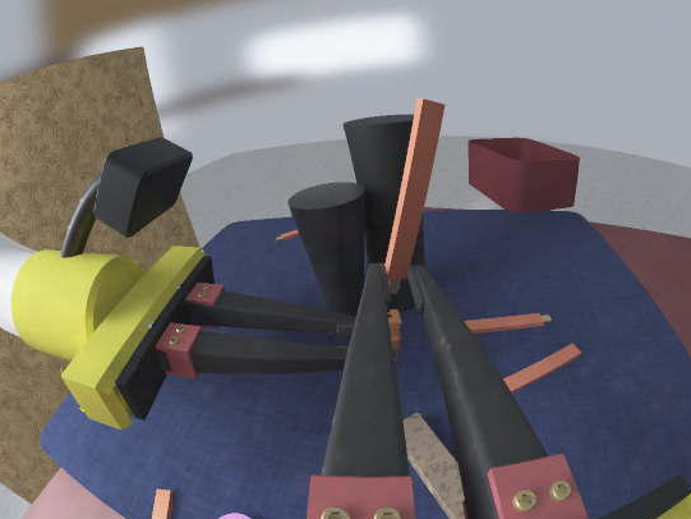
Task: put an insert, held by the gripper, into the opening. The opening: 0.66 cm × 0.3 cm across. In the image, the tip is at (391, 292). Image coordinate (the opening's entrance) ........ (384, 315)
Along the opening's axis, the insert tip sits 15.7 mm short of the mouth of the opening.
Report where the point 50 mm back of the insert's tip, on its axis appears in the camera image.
(417, 174)
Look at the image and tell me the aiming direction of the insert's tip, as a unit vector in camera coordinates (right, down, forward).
[-0.13, 0.87, 0.48]
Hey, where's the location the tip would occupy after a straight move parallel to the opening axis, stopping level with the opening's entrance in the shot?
(386, 321)
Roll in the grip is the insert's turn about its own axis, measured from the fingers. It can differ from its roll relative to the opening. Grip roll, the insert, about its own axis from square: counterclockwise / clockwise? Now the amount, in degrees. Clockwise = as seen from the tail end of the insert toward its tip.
Can't tell exactly from this view: probably between 13 degrees counterclockwise and 50 degrees counterclockwise. A closer look or another angle would help.
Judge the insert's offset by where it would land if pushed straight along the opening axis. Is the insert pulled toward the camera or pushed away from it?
pulled
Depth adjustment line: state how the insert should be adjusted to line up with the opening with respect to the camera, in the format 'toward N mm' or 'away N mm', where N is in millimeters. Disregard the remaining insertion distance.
away 4 mm
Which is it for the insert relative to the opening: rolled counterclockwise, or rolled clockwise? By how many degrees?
Hard to tell from this view: probably between 11 degrees clockwise and 26 degrees counterclockwise. I'd look again from closer, or from another side.
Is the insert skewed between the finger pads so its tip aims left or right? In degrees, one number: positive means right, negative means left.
-6
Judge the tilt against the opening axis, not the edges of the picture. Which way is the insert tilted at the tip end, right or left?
Left
